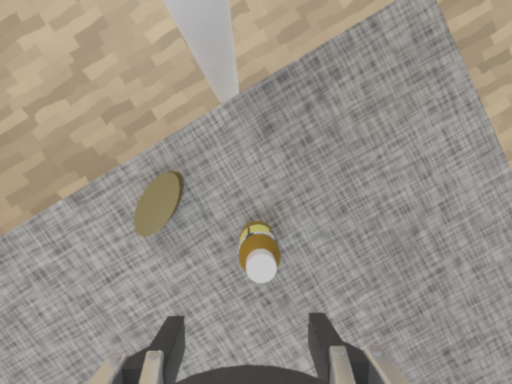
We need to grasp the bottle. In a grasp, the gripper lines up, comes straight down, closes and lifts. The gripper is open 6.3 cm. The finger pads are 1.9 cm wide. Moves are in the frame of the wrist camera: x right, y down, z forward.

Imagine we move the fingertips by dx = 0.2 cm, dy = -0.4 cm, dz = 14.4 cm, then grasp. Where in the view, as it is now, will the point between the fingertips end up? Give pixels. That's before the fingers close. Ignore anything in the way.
(253, 259)

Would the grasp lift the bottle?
Yes.

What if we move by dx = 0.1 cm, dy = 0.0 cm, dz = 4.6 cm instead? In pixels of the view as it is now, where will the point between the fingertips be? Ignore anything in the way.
(251, 299)

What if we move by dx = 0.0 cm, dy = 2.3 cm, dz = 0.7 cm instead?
(247, 368)

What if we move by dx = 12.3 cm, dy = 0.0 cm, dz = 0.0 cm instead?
(487, 331)

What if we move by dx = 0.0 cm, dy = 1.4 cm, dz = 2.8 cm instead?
(248, 333)
